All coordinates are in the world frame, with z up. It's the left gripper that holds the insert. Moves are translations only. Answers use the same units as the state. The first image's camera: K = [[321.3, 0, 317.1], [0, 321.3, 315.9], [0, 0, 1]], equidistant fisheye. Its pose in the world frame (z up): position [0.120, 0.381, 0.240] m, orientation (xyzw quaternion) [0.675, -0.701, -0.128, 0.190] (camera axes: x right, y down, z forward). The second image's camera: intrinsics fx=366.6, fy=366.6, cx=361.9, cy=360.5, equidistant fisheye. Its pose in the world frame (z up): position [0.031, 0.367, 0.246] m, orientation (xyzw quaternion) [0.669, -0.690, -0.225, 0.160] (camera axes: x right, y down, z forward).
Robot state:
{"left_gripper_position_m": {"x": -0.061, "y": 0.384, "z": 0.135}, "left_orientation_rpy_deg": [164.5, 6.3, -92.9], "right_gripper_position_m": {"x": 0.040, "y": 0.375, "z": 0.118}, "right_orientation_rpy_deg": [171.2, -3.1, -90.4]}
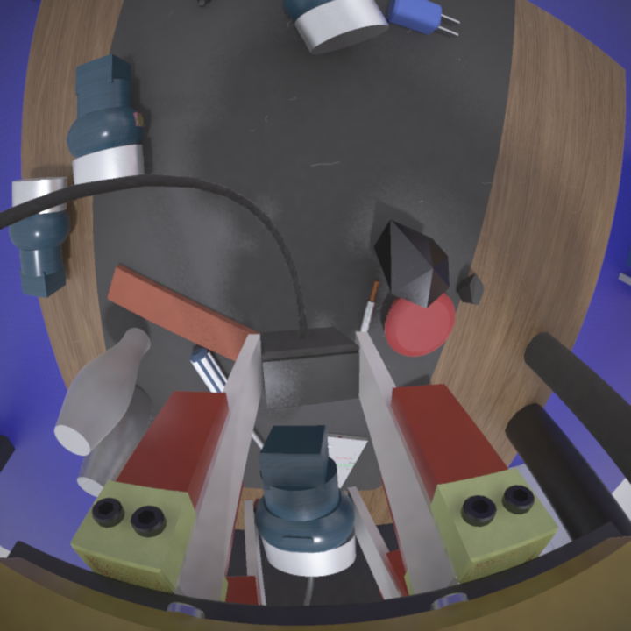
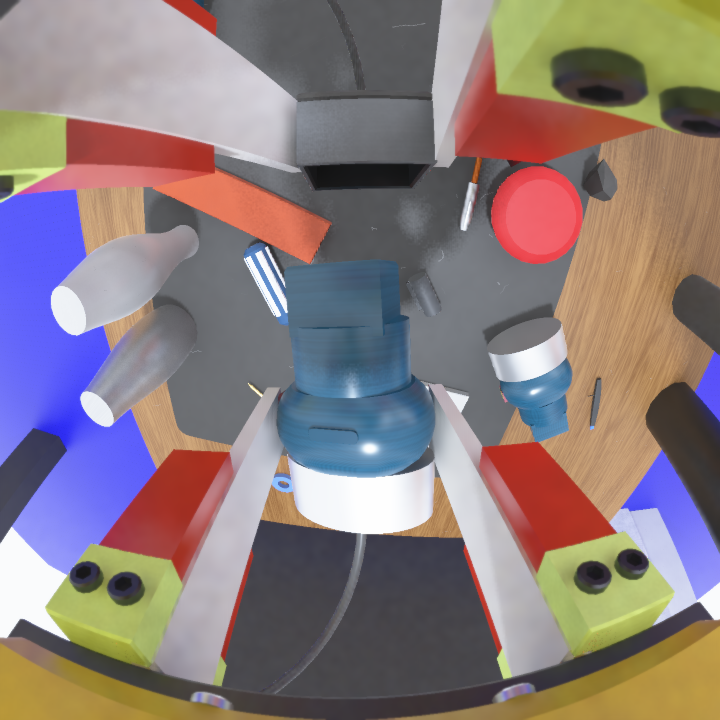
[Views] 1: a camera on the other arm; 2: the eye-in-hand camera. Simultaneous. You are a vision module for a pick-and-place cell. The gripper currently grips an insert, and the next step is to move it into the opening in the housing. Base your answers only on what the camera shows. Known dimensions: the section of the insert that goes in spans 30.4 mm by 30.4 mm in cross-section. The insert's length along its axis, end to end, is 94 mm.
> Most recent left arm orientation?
[164.5, 6.3, -92.9]
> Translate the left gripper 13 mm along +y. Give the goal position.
{"x": -0.061, "y": 0.397, "z": 0.135}
